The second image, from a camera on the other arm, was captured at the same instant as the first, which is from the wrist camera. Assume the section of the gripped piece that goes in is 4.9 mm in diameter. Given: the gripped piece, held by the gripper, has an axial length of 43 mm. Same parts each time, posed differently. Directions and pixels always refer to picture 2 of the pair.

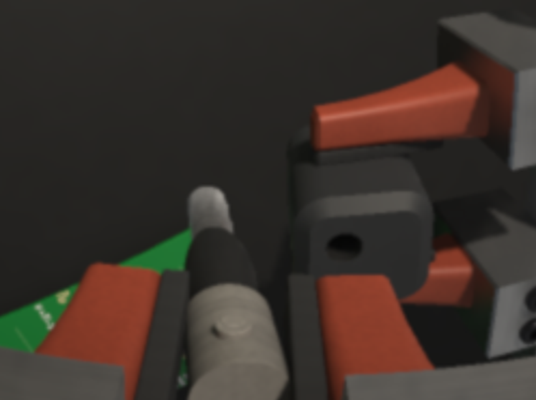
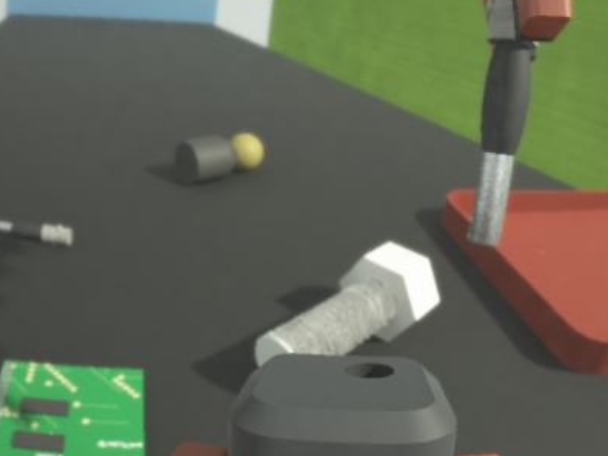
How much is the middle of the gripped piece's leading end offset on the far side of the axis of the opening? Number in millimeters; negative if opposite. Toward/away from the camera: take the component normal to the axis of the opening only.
21.8
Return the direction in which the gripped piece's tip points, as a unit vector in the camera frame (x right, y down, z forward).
[-0.16, 0.99, -0.05]

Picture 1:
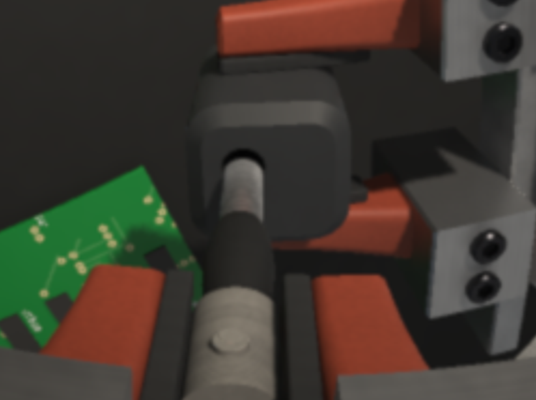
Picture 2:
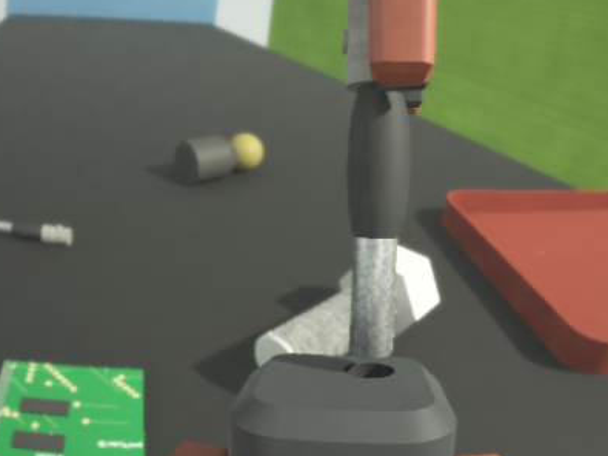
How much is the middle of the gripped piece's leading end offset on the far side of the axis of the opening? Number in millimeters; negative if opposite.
0.0
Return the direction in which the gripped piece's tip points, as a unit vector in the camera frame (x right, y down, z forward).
[-0.04, 0.98, -0.19]

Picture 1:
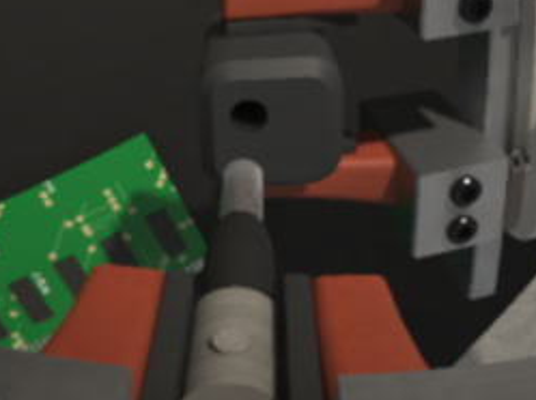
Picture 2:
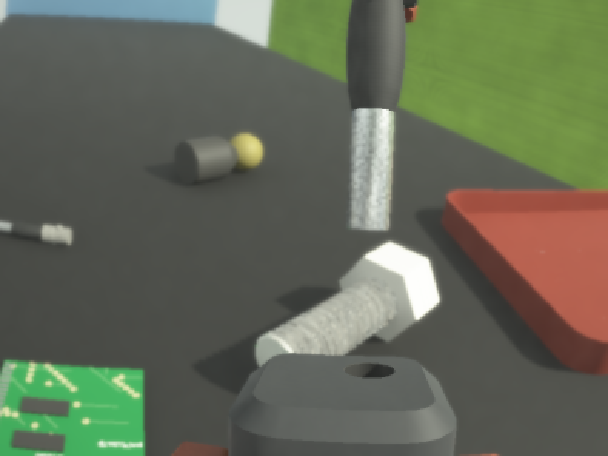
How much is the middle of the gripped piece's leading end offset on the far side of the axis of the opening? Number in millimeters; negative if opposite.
1.0
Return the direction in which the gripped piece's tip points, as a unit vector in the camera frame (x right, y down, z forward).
[-0.06, 0.97, -0.22]
